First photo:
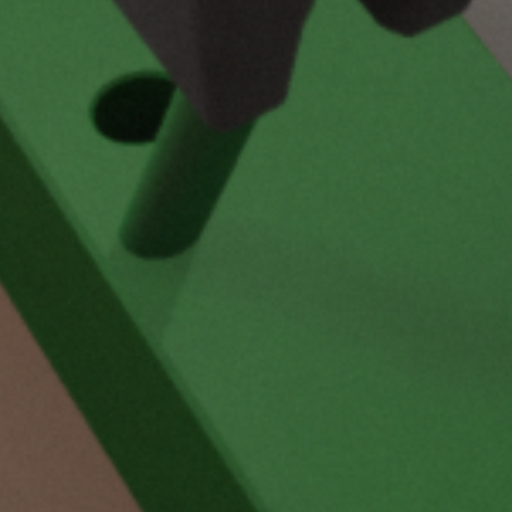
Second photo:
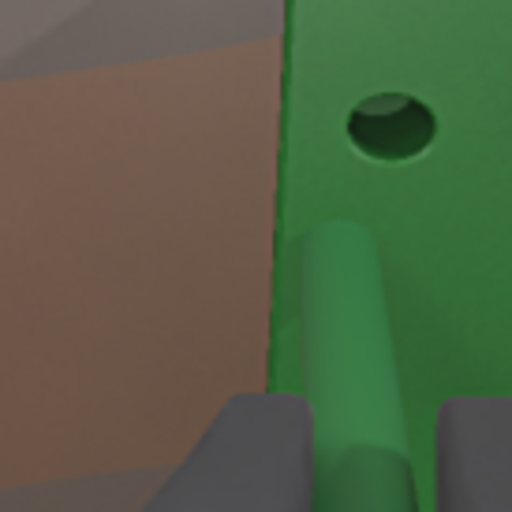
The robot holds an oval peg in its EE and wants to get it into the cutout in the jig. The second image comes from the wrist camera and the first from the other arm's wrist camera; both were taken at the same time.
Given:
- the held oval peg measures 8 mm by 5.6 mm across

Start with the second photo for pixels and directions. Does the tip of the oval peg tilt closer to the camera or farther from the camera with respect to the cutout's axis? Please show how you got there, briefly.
If it were straight, the oval peg would be seen about 19° from end-on
It's seen about 27° from end-on
Its tail end leans 27 - 19 = 8° farther from the camera, so its tip points closer to the camera
Answer: closer
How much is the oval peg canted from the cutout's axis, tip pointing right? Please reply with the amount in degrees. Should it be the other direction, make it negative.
2
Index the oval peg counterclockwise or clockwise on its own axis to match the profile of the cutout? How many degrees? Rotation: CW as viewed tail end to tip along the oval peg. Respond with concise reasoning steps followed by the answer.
Across its tip, its midline runs from [302, 244] to [371, 243]
Matched to the cutout, that would run from [302, 243] to [371, 244]
So it's rolled about 2° counterclockwise
Answer: clockwise, 2°
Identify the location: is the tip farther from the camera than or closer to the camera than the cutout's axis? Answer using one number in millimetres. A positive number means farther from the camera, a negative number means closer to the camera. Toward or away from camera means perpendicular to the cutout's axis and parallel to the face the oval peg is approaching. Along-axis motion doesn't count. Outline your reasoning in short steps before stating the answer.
The second photo: tip at [337, 243], cutout at [391, 129]
The first photo: tip at [161, 228], cutout at [142, 107]
Let g be the gap along the axis, d the offset away from the second photo's camera, and s the offset to the right in the second photo
s ≈ -8.2 mm
In the second photo it looks 8.7 mm out along the axis: 0.26 g + 0.96 d + 0.11 s = 8.7
In the first photo it looks -9.8 mm out along the axis: 0.58 g - 0.46 d + 0.67 s = -9.8
Solving: g = 0.4 mm, d = 9.9 mm
Answer: 9.9
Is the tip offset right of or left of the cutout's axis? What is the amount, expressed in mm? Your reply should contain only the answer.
left, 8.2 mm
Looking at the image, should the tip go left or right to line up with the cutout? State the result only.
right
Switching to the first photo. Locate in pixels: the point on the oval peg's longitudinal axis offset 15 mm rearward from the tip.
[197, 148]
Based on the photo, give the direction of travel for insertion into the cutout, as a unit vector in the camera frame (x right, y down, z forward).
[0.00, 0.55, 0.84]
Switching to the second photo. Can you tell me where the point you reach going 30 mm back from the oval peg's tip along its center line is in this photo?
[354, 426]
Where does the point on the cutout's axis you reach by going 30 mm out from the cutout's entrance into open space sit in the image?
[427, 225]
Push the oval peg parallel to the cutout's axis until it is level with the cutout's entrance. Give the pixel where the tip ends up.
[337, 242]
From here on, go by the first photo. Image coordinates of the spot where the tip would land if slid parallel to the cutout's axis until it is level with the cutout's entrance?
[160, 231]
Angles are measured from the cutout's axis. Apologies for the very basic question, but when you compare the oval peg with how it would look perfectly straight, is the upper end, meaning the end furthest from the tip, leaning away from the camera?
No
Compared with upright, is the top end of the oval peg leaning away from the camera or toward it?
toward
